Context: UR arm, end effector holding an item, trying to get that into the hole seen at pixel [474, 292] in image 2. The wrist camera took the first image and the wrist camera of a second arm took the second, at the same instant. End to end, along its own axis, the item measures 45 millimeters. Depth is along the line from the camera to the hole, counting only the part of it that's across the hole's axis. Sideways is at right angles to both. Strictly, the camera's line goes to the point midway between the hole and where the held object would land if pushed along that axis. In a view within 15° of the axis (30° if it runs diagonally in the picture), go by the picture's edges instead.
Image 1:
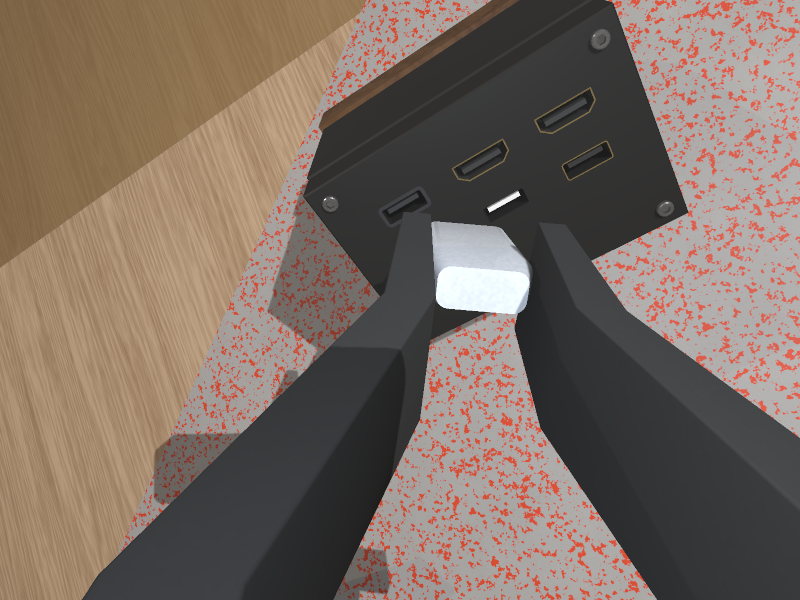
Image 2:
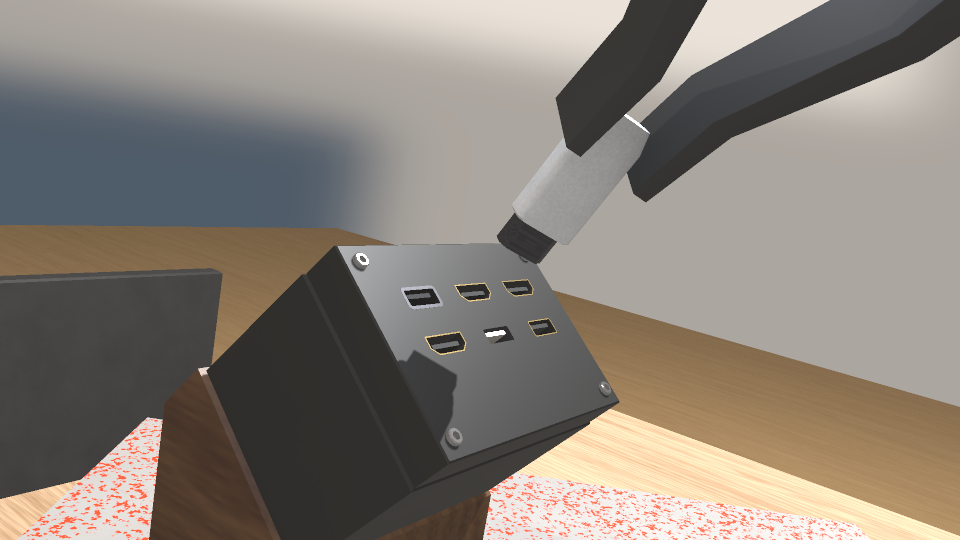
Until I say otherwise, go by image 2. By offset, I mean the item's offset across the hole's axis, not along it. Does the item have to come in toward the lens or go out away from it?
out
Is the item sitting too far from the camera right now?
No
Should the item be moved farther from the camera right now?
Yes
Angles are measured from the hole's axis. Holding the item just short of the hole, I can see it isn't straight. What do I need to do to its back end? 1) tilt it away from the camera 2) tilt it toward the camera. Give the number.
2
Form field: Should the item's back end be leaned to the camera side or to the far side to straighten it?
The back end should be leaned 11° to the camera side.
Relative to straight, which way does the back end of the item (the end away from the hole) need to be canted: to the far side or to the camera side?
Camera side
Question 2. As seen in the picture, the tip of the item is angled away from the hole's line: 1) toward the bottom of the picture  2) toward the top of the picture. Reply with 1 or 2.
1
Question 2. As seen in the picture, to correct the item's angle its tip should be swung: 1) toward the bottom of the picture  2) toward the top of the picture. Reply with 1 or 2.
2
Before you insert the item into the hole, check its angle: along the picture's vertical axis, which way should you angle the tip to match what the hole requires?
Up
